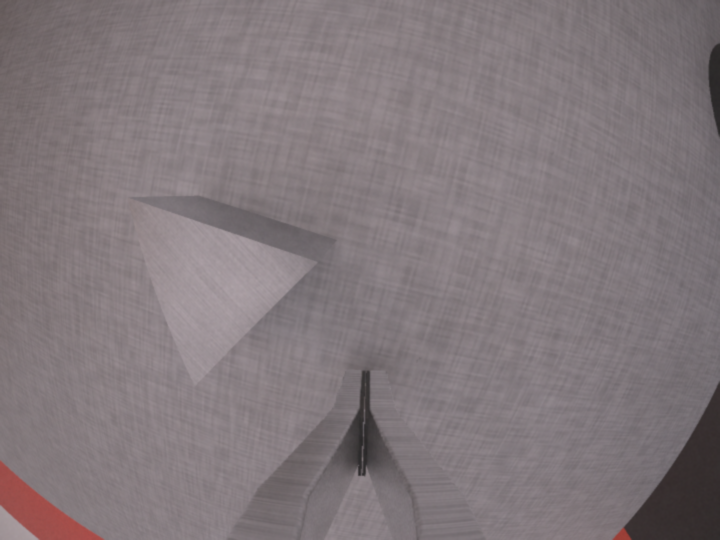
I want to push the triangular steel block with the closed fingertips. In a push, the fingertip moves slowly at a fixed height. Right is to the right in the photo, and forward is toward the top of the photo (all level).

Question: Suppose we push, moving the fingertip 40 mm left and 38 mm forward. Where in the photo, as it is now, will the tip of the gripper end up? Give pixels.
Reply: (239, 289)

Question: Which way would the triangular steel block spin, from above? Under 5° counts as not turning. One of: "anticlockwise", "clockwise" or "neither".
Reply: clockwise

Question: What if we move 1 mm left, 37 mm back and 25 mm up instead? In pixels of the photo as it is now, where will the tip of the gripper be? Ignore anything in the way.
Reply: (360, 521)

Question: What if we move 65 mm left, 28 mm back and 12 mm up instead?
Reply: (193, 459)

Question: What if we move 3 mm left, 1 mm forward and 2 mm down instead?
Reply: (356, 392)

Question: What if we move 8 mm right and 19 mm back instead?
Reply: (387, 441)
